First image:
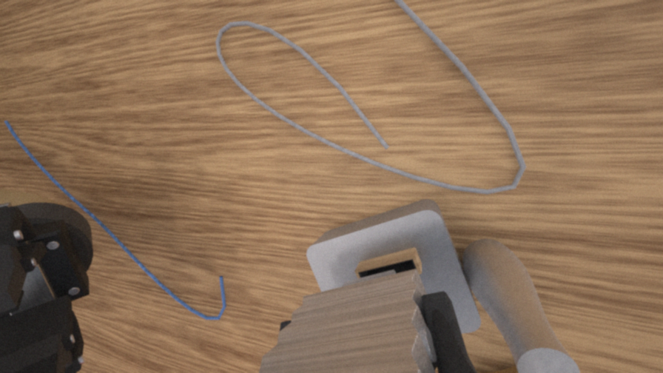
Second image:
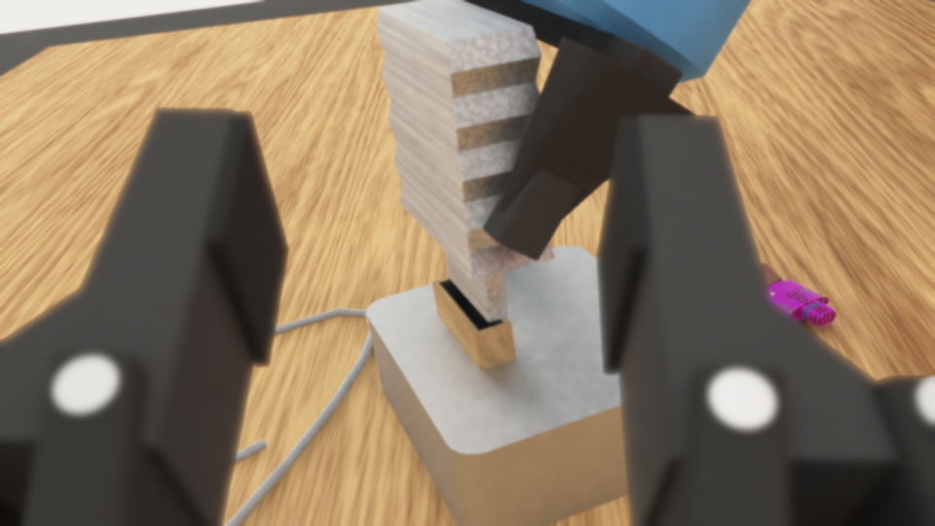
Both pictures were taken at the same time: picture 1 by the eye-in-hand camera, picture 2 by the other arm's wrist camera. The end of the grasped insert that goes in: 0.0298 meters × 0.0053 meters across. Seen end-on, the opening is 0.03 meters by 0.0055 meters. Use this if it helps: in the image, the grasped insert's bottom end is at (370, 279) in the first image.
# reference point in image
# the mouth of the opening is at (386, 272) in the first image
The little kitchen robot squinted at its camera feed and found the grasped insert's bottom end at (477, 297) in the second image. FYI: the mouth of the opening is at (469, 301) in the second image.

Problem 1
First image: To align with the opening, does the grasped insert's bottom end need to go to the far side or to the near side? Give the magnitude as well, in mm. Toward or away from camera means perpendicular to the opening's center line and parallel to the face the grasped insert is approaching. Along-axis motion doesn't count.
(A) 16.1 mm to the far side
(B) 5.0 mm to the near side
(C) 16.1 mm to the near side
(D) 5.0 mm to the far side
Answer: B

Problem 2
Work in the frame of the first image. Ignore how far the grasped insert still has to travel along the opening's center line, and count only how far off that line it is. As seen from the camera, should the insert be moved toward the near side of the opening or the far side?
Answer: near

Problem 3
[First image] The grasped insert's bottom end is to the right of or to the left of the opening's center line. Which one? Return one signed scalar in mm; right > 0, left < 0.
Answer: -6.8

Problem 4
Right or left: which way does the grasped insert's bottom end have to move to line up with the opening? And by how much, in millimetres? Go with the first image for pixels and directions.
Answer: 6.8 mm right

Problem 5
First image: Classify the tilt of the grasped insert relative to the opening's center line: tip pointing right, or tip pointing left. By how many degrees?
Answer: 2.5 degrees left

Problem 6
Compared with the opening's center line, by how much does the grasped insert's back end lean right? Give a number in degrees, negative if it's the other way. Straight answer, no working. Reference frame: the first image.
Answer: 2.5

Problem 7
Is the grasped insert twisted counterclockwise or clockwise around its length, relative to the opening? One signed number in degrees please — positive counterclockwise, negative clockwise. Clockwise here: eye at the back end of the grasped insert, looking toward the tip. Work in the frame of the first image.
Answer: 0.0

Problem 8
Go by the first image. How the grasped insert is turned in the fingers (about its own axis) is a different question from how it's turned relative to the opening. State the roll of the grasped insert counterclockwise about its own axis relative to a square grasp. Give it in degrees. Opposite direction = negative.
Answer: 0.0

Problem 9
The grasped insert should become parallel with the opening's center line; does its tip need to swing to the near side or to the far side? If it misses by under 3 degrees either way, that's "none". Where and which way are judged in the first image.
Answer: none
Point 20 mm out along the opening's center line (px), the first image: (381, 292)
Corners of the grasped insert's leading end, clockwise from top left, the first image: (345, 281), (393, 269), (397, 278), (349, 289)
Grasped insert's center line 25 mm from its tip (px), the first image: (361, 310)
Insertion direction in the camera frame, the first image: [0.32, -0.19, 0.93]
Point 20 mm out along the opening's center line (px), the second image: (460, 237)
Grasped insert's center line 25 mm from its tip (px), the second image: (468, 212)
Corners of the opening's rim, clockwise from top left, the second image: (442, 282), (460, 277), (499, 322), (480, 328)
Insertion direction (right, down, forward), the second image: [0.13, 0.88, 0.45]
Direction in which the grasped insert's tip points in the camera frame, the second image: [0.10, 0.90, 0.42]
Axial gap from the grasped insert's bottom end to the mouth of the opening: 5.4 mm
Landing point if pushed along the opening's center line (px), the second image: (480, 315)
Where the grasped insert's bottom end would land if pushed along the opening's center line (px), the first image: (372, 275)

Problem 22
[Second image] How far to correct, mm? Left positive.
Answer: 2.3 mm

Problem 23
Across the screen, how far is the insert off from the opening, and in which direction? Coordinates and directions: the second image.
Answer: 2.3 mm to the right
